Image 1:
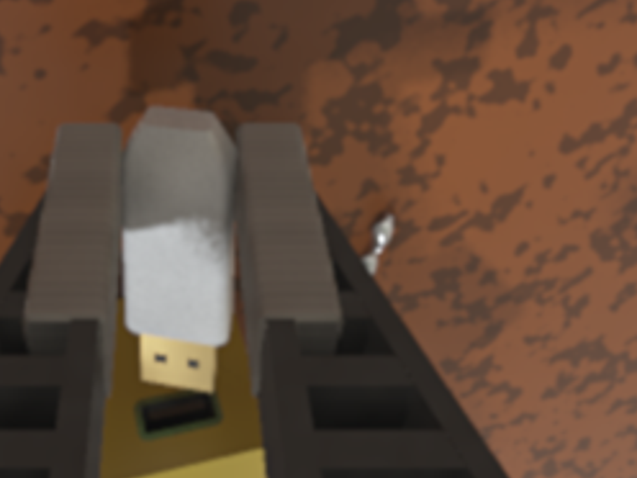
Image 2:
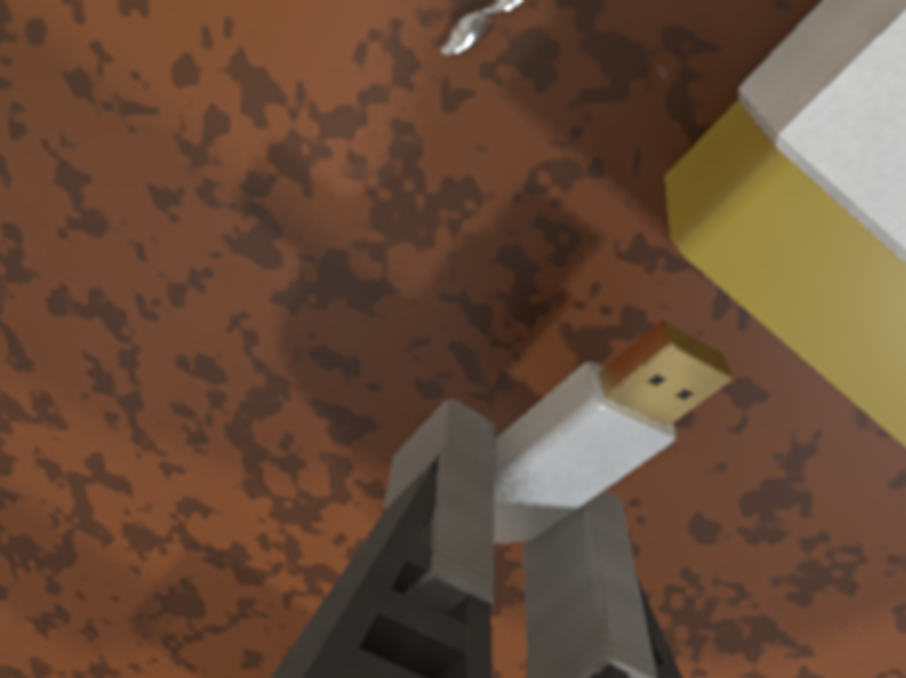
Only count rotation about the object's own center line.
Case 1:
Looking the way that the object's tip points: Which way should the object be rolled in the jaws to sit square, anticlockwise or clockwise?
Anticlockwise

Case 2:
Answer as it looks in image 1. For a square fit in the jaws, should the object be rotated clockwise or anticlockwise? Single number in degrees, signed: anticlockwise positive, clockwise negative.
11

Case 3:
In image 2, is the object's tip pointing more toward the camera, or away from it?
Toward

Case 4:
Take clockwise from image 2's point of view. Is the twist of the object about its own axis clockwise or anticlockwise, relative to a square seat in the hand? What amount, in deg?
11 degrees anticlockwise
